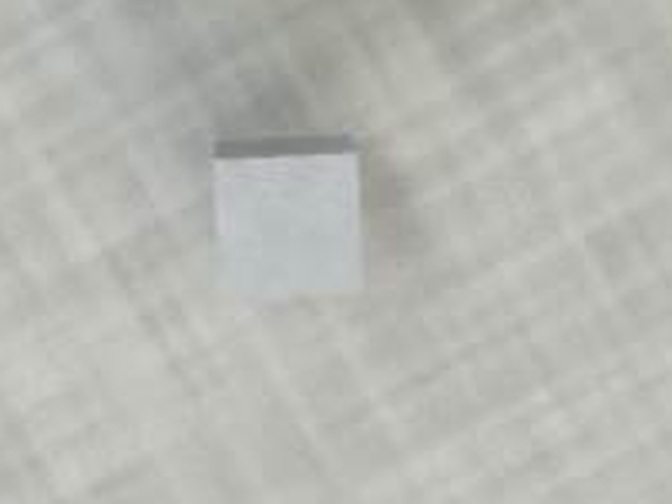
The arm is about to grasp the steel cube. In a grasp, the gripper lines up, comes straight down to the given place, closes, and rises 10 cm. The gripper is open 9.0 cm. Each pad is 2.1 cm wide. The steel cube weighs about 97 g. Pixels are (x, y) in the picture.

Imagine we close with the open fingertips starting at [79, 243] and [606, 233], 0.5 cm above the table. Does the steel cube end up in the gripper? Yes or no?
Yes
